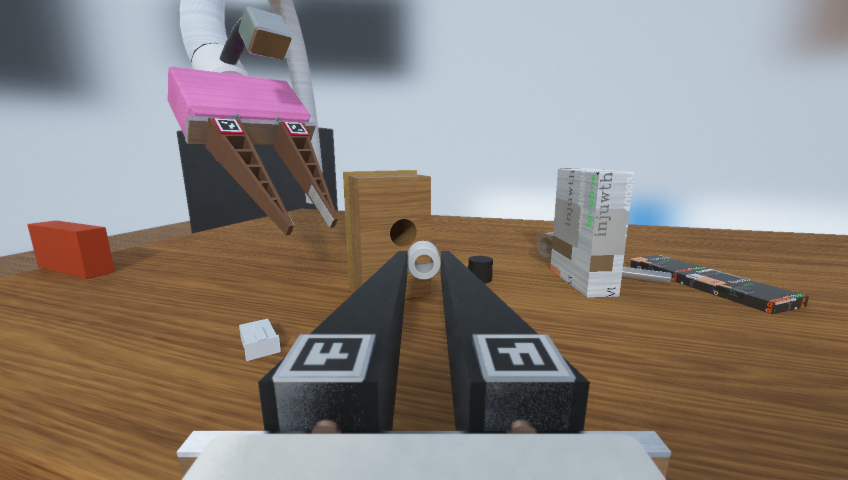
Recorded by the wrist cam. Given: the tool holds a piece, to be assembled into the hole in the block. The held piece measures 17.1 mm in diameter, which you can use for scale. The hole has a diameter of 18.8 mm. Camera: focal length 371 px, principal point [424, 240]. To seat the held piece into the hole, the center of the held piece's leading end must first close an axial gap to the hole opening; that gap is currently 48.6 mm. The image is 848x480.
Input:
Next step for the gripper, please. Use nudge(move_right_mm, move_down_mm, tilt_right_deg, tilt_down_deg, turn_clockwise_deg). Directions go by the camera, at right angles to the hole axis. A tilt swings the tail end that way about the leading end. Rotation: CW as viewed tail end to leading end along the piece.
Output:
nudge(4.9, -2.8, 19, 1, 0)
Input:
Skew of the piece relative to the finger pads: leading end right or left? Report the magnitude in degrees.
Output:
2 degrees left
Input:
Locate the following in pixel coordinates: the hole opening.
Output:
[403, 232]
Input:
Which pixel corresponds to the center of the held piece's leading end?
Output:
[423, 256]
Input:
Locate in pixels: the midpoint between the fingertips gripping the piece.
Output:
[423, 262]
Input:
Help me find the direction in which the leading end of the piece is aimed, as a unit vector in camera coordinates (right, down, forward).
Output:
[-0.04, -0.20, 0.98]
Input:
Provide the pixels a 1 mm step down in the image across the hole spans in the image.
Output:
1.5
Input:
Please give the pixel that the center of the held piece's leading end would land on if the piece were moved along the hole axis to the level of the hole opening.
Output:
[396, 237]
